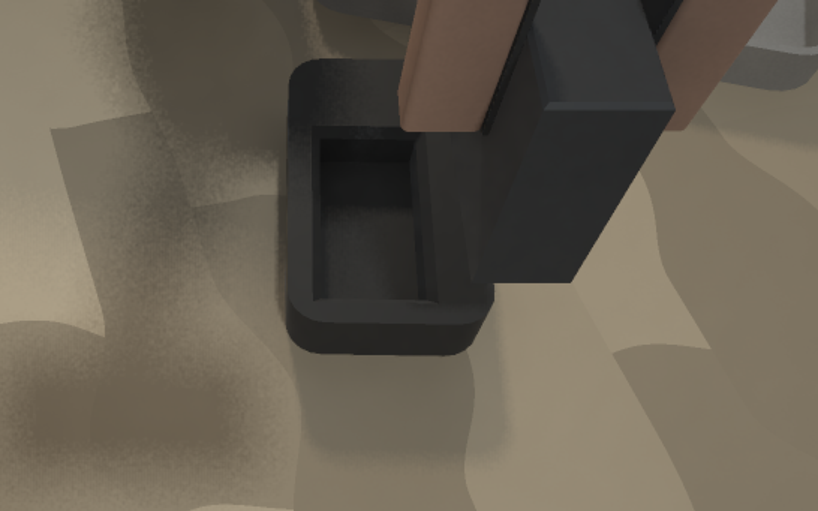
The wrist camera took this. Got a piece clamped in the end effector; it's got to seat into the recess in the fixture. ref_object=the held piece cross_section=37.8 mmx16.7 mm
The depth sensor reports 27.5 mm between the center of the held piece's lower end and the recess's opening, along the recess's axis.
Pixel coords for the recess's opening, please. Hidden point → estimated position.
(371, 209)
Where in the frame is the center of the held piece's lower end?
(504, 198)
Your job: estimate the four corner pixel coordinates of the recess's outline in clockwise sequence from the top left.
(320, 132), (417, 133), (428, 295), (322, 293)
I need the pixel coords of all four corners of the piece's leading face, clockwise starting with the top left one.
(450, 123), (532, 123), (564, 282), (473, 282)
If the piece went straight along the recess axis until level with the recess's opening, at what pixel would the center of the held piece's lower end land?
(465, 285)
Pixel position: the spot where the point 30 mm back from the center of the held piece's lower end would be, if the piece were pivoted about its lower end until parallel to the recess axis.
(567, 57)
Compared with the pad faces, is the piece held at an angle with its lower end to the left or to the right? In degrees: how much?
0°
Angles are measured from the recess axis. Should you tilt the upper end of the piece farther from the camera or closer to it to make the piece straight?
closer
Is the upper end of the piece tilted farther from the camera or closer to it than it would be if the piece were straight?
farther
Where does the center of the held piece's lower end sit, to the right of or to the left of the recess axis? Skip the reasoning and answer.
Right
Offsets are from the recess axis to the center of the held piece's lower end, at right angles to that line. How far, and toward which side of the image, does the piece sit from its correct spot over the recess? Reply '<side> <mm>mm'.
right 24mm
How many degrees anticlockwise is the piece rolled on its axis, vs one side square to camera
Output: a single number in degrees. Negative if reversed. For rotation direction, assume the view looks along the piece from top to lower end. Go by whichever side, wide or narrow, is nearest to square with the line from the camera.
+24
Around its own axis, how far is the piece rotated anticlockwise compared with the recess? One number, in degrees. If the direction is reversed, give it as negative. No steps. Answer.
+1
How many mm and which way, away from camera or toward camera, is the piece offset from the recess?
13 mm toward the camera.
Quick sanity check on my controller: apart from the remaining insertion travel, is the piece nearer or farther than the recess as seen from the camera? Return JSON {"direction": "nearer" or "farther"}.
{"direction": "nearer"}
